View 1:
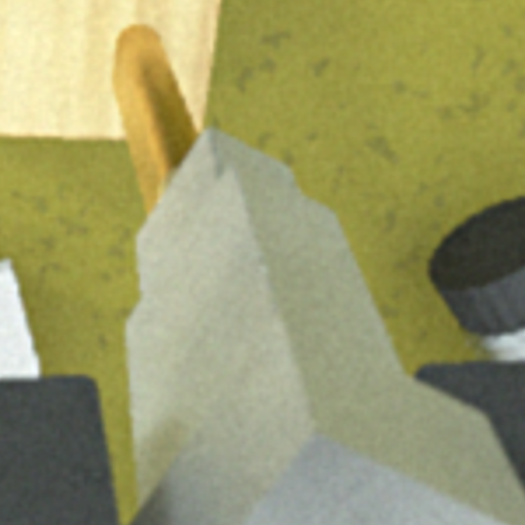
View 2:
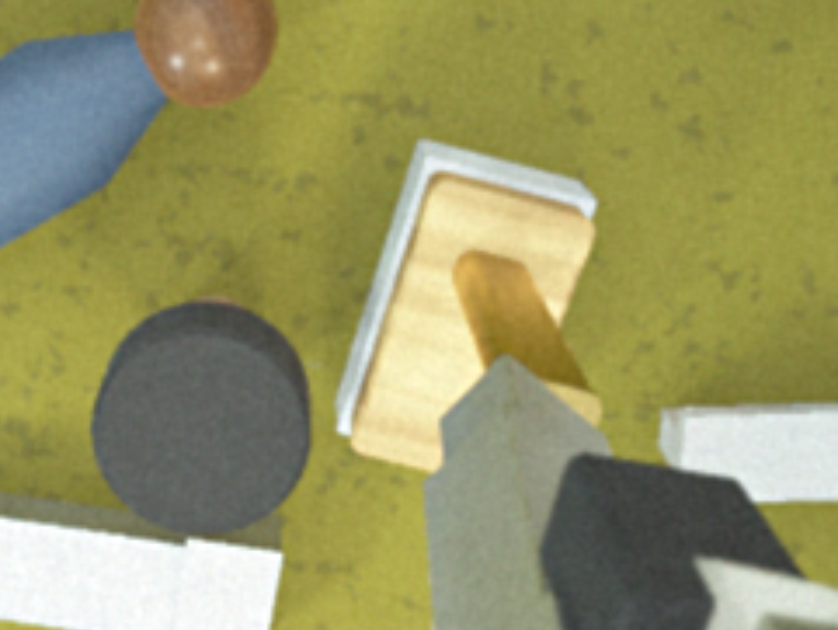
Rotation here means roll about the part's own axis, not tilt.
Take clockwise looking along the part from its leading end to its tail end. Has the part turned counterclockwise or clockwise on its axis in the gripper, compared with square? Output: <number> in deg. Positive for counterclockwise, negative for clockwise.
29.7
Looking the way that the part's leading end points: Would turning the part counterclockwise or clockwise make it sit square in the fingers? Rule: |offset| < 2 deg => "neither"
counterclockwise
